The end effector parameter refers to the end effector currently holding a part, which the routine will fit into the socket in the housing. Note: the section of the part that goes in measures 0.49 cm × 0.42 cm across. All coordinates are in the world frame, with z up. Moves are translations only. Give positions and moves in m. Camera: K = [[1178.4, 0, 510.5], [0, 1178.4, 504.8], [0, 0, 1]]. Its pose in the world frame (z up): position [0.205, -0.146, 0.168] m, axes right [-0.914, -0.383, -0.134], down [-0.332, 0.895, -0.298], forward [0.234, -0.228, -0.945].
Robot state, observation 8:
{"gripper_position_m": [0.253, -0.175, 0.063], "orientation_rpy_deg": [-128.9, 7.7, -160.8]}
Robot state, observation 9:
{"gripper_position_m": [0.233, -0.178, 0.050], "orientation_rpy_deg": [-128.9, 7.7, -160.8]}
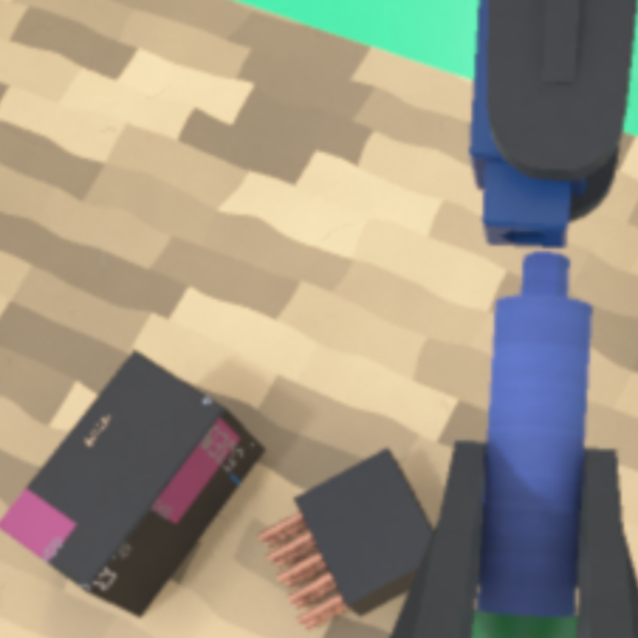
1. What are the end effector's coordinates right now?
[0.233, -0.178, 0.050]

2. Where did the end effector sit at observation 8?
[0.253, -0.175, 0.063]

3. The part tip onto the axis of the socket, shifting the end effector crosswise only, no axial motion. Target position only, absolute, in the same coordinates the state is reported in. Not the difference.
[0.234, -0.176, 0.056]
